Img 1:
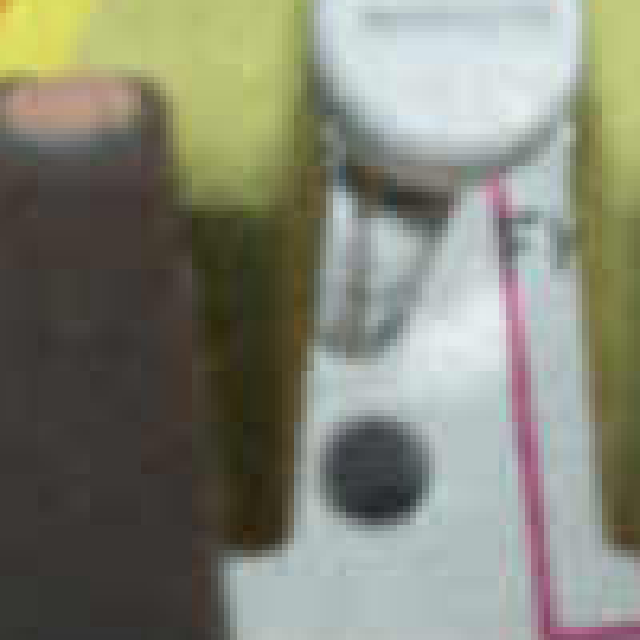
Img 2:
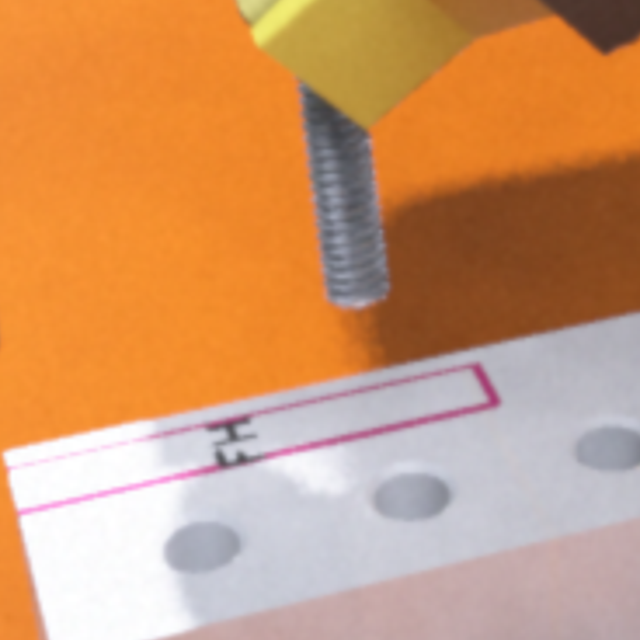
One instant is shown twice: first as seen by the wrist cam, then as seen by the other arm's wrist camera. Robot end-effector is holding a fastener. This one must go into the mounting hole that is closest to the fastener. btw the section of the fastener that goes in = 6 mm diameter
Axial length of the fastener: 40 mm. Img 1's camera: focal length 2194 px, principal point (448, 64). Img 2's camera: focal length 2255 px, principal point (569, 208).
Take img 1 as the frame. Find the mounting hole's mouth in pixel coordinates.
(377, 469)
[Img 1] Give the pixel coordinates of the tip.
(354, 313)
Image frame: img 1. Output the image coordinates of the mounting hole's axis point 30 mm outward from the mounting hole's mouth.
(360, 358)
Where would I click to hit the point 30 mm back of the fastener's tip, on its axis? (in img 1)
(423, 113)
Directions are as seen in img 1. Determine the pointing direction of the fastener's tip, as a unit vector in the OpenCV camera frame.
[-0.14, 0.40, 0.91]
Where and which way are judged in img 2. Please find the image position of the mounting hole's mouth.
(411, 490)
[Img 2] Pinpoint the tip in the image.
(357, 293)
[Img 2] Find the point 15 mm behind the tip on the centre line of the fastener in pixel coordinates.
(338, 142)
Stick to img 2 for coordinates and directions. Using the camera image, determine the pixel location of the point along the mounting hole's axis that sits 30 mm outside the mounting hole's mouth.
(396, 232)
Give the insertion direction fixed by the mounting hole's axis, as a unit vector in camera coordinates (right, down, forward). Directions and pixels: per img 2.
[0.01, 0.84, 0.54]
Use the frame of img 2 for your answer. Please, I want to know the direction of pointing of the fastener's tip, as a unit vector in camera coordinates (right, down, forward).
[0.07, 0.90, 0.43]
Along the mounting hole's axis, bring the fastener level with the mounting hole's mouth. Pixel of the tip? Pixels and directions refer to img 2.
(372, 501)
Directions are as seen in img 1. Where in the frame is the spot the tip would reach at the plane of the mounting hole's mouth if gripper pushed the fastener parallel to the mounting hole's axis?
(369, 409)
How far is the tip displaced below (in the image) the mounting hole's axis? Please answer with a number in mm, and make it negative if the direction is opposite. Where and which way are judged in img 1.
-4.0
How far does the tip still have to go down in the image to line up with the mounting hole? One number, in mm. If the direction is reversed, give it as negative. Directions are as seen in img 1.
4.0
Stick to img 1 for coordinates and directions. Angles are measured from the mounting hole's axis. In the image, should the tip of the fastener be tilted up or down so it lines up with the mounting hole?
up
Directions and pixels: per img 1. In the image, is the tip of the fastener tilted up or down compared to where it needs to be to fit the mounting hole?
down
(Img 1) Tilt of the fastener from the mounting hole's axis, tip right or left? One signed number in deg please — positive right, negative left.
-8
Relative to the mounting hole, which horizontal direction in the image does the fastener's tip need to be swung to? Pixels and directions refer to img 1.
Right
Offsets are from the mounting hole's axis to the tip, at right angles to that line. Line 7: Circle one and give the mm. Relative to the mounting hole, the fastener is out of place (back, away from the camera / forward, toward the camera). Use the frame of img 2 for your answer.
Forward, toward the camera, 1.2 mm
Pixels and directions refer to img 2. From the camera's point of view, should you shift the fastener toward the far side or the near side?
The far side
